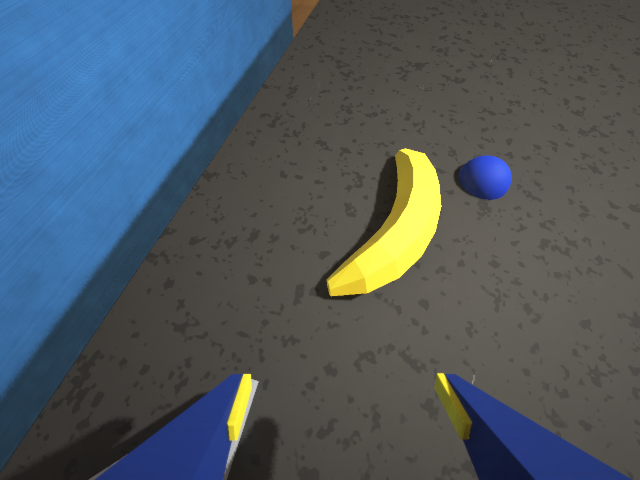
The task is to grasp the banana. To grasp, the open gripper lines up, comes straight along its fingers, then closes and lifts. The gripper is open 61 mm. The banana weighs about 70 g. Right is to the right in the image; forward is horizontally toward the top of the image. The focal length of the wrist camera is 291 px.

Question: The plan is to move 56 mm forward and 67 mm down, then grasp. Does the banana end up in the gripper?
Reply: No.
